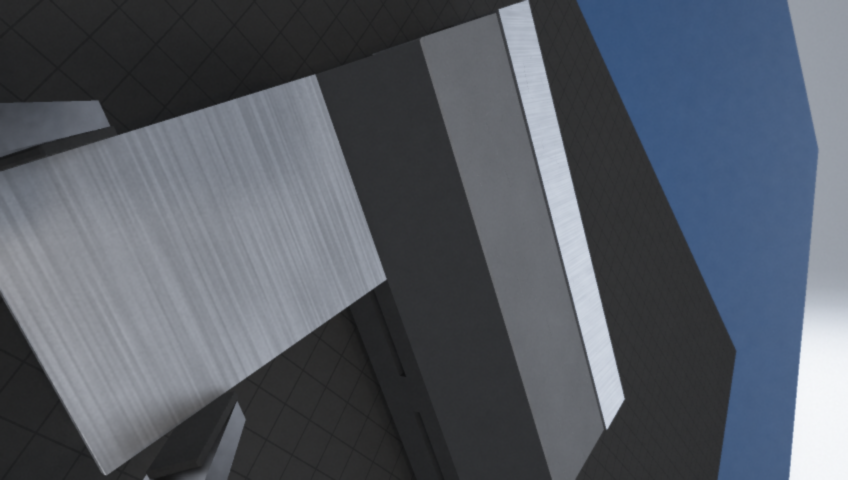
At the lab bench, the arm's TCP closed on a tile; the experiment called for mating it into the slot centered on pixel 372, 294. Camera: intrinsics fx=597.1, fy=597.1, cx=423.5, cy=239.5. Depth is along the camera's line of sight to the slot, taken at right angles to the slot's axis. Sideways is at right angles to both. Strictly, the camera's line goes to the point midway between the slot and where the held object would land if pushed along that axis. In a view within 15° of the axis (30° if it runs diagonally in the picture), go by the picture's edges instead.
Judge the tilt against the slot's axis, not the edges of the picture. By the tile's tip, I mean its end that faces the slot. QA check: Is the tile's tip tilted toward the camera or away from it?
The tip is tilted 2° toward the camera.
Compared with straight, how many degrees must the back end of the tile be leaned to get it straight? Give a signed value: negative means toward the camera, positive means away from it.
-2°
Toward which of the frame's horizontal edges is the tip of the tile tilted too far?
Toward the bottom edge
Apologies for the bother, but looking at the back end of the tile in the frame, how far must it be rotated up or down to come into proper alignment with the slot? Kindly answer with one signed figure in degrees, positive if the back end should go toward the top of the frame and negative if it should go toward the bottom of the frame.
-2°
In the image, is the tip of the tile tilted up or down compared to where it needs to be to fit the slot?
down
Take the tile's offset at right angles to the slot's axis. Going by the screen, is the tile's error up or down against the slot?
The error is up on the screen.
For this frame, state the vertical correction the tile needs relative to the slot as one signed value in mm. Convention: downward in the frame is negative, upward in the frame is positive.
-31.0 mm
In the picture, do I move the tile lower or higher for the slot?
Move it lower in the picture.
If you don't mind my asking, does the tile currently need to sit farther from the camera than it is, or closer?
farther
